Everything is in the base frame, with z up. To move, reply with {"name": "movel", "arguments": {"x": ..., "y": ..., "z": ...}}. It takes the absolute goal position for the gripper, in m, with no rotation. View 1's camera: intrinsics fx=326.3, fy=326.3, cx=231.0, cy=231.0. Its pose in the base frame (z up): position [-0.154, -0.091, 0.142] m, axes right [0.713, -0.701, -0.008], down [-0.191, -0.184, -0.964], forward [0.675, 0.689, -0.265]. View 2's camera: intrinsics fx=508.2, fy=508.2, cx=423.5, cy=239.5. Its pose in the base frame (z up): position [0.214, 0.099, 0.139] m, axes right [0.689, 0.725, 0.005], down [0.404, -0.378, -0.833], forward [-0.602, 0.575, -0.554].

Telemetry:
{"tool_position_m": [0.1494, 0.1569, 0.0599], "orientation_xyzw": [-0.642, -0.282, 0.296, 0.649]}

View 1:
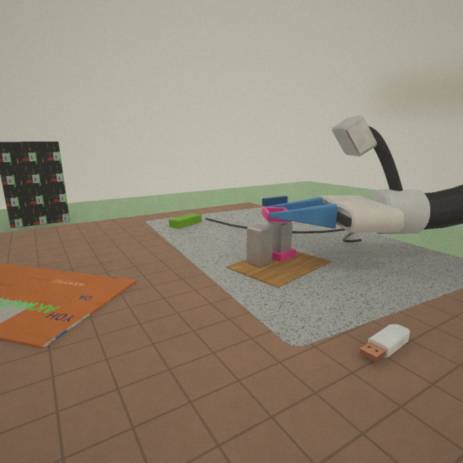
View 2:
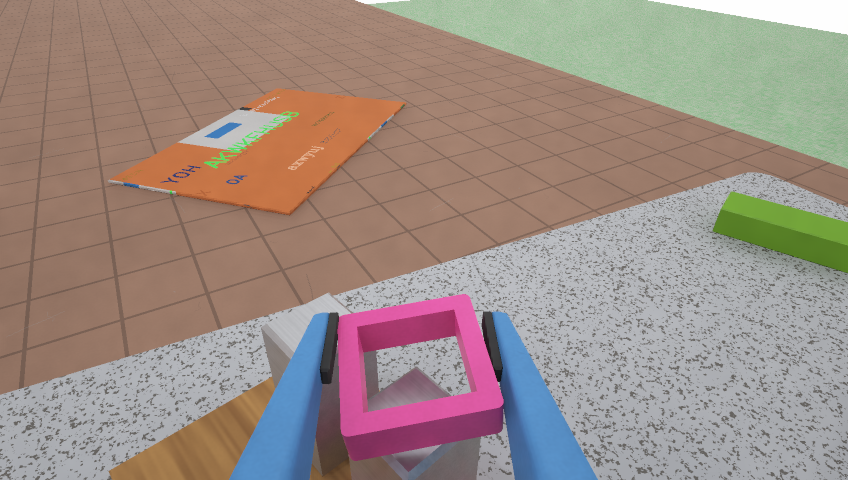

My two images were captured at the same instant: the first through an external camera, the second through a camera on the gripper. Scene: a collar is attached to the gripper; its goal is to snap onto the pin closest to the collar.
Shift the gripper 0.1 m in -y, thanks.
{"name": "movel", "arguments": {"x": 0.1494, "y": 0.0569, "z": 0.0599}}
